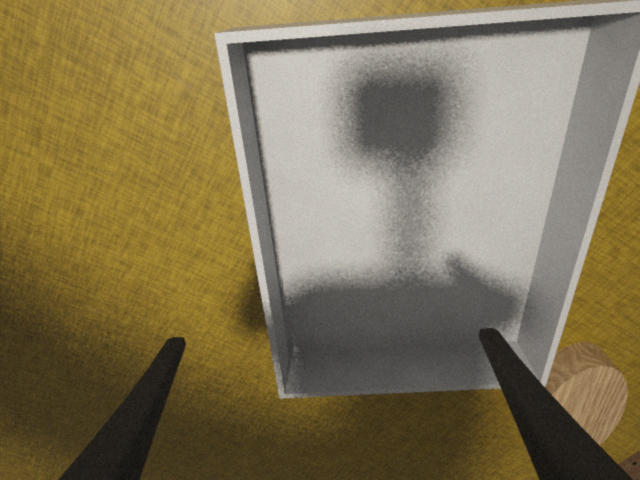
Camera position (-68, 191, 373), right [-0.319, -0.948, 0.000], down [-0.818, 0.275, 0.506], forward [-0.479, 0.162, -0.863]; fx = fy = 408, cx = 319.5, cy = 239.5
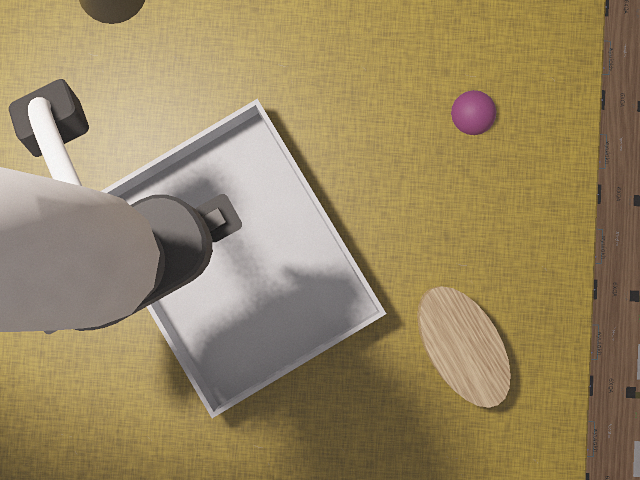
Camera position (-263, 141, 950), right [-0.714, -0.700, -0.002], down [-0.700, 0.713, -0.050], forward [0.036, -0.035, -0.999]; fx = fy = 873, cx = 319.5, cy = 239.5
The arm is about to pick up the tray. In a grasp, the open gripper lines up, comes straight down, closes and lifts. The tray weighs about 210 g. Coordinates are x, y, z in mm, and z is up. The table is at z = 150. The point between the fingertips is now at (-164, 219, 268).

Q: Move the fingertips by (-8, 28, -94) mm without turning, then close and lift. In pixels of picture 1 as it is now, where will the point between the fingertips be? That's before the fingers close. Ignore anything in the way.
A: (284, 240)

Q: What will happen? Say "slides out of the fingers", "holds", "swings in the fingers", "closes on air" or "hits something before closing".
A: holds
